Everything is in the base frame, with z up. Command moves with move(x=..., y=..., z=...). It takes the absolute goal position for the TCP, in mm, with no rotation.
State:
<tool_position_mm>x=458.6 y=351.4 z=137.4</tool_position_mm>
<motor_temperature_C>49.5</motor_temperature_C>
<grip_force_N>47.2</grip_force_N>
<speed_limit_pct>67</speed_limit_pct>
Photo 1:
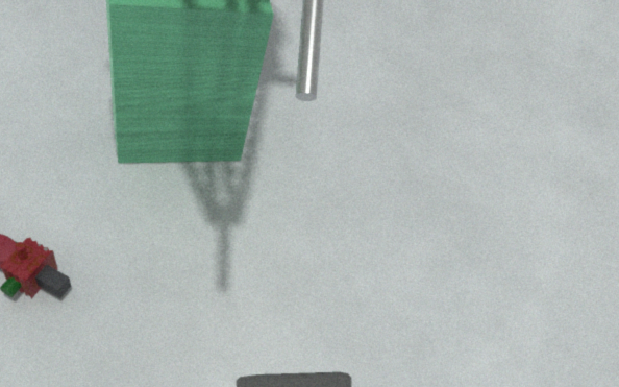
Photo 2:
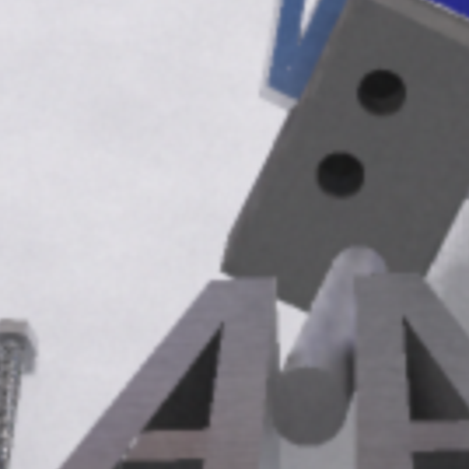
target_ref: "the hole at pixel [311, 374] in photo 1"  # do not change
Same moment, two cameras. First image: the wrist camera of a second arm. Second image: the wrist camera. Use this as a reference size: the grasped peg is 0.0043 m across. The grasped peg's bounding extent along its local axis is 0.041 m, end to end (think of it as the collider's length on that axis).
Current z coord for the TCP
137.4
